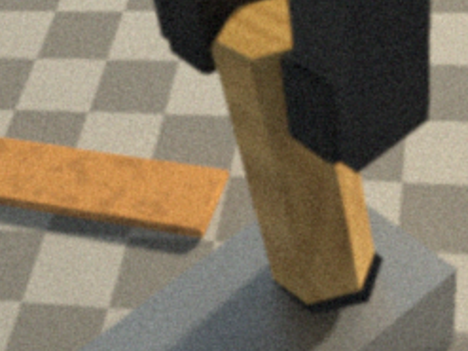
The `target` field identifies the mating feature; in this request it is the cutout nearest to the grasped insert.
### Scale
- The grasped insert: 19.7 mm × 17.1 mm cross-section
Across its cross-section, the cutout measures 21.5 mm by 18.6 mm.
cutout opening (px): (328, 270)
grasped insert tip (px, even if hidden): (324, 268)
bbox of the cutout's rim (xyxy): [275, 229, 381, 313]
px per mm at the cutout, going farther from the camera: 4.2
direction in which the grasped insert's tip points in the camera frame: [0.23, 0.73, 0.65]
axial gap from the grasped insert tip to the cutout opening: 1 mm
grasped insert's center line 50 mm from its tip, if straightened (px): (305, 70)
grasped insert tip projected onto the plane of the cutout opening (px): (324, 273)
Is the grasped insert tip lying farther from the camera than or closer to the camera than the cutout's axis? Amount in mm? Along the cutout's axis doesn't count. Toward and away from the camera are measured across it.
closer, 1 mm
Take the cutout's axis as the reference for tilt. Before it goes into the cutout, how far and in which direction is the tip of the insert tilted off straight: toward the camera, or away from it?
5.9° toward the camera
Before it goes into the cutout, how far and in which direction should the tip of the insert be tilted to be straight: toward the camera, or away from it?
5.9° away from the camera
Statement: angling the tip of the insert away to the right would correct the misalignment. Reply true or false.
false
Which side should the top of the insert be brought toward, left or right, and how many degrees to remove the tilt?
Right, 5.0°
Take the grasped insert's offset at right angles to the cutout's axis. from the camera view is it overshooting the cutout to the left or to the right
to the left
